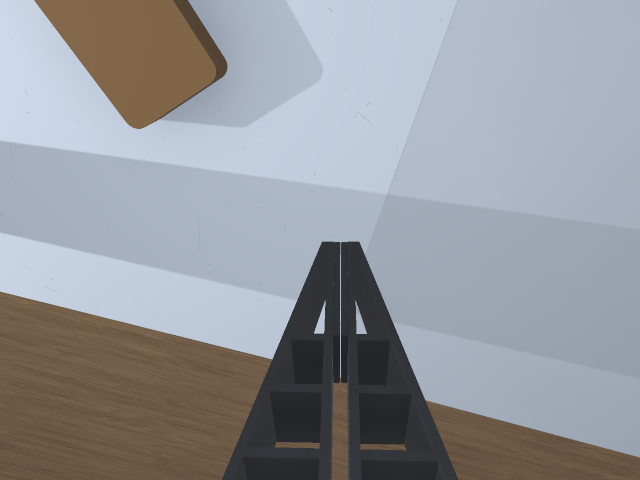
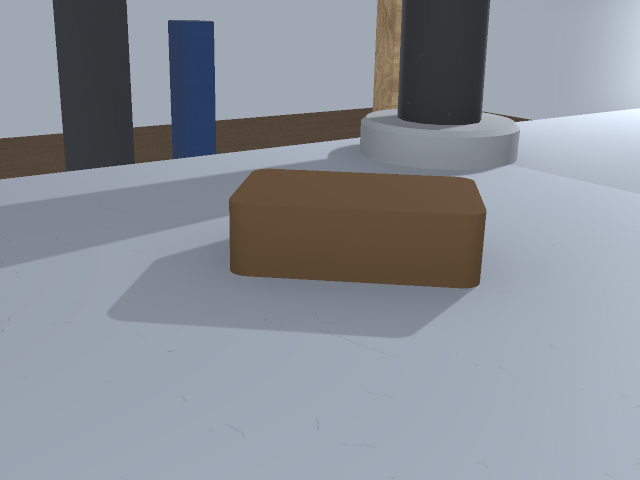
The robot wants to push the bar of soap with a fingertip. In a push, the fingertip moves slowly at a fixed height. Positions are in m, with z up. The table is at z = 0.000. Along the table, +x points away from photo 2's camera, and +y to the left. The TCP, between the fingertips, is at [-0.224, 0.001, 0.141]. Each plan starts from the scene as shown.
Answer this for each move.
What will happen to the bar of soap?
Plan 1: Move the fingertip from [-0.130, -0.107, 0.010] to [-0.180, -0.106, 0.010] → It slides, and turns clockwise by about 20° (seen from above).
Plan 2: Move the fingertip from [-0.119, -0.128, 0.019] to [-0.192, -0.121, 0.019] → It slides, and turns clockwise by about 45° (seen from above).
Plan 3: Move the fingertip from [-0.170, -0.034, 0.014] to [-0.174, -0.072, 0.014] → It slides along with almost no turn.
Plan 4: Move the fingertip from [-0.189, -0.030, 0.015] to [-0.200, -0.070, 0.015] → It slides, and turns counterclockwise by about 15° (seen from above).
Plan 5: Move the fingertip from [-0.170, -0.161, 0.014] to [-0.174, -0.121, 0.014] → It slides along with almost no turn.
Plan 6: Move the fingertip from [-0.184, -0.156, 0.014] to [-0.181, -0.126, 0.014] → It slides along with almost no turn.
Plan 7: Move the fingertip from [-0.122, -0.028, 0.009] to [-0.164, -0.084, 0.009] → It slides along with almost no turn.
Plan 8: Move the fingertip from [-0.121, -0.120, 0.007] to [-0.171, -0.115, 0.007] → It slides, and turns clockwise by about 25° (seen from above).
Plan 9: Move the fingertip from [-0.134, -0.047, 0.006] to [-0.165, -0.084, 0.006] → It slides along with almost no turn.
